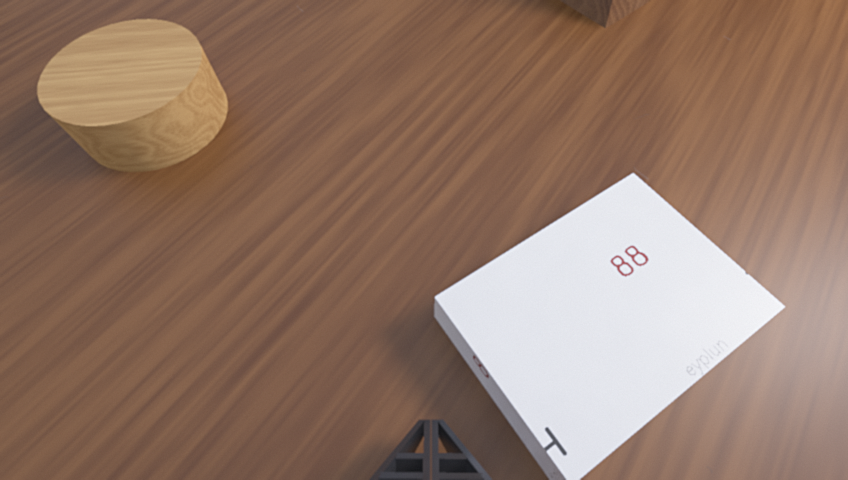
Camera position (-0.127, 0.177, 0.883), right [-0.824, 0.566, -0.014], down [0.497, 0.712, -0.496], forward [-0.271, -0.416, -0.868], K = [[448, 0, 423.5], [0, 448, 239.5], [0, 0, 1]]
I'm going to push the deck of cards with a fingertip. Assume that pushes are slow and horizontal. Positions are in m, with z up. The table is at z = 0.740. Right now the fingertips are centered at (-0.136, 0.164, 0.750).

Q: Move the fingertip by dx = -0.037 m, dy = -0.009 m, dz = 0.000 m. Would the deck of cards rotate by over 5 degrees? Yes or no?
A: Yes
